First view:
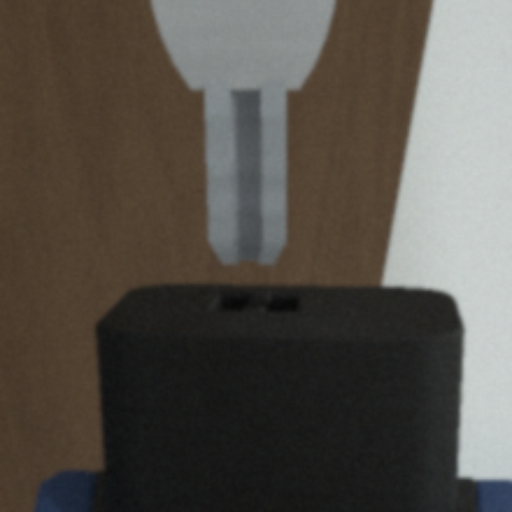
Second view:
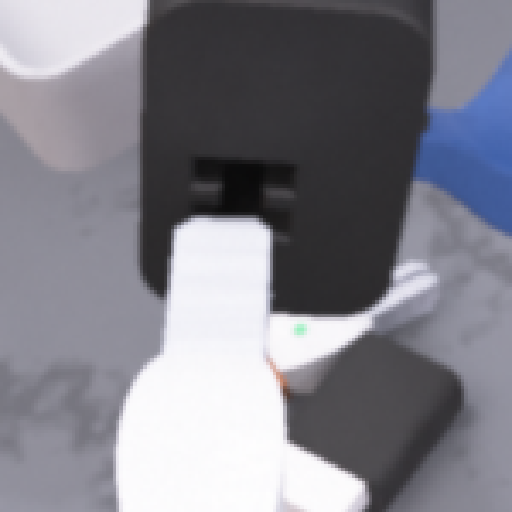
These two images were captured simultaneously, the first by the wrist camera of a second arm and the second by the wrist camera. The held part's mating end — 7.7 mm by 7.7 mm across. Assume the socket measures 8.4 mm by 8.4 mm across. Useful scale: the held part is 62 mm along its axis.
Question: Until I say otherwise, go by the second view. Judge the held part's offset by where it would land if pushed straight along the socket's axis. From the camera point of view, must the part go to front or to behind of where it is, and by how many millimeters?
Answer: To front, 0.9 mm

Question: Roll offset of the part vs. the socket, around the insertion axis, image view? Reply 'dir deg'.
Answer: ccw 5

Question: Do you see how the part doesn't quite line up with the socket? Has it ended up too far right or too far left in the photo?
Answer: It's ended up too far left.

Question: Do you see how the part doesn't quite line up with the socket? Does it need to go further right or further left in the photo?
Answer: It needs to go further right.
